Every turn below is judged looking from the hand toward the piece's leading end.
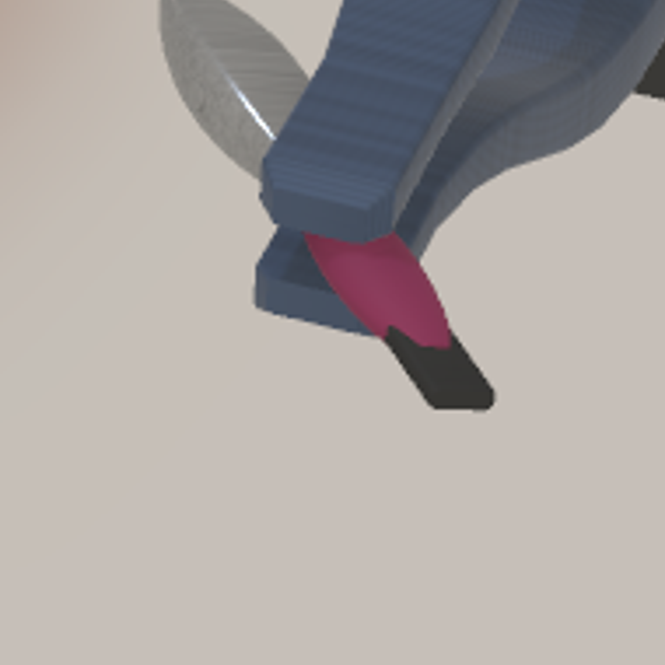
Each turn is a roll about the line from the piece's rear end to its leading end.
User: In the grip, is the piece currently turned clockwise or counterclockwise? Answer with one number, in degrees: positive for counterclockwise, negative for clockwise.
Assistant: +12.7
